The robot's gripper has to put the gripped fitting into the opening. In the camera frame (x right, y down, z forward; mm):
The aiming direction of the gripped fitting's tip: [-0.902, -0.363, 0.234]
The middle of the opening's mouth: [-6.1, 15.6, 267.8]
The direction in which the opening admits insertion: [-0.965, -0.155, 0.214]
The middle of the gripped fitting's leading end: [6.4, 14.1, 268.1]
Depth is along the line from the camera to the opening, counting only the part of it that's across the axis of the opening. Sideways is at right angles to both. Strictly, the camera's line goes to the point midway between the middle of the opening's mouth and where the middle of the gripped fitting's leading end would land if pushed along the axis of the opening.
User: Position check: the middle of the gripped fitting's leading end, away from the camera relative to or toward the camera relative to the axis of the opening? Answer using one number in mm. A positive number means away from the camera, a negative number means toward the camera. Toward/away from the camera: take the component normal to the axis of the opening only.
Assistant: 2.7
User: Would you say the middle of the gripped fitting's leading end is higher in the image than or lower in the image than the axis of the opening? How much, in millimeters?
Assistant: higher, 3.6 mm
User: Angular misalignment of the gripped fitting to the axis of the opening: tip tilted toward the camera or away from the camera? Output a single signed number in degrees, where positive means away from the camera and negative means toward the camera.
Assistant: 0.8
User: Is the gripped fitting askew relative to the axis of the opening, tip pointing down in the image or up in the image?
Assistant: up
